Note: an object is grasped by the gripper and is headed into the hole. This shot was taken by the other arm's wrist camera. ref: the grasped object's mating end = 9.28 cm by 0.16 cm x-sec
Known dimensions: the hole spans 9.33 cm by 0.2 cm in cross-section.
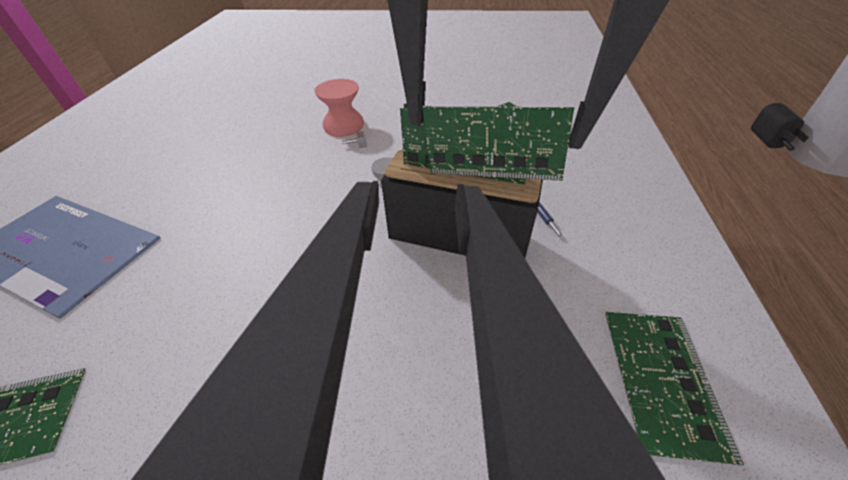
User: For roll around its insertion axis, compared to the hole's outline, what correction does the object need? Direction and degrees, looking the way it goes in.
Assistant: Clockwise 2°
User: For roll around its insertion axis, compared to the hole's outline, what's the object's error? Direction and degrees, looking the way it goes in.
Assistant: Counterclockwise 2°
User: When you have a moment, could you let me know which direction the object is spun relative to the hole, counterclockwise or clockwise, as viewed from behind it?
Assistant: Counterclockwise
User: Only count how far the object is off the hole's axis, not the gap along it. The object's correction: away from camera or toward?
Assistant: Away from the camera.
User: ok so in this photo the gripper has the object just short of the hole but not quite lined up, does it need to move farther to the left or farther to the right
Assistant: farther to the left
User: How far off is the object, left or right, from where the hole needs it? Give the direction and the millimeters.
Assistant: 24.1 mm right
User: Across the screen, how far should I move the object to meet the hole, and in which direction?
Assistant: 24.1 mm to the left
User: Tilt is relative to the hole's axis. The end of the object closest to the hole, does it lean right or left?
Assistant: It leans right.
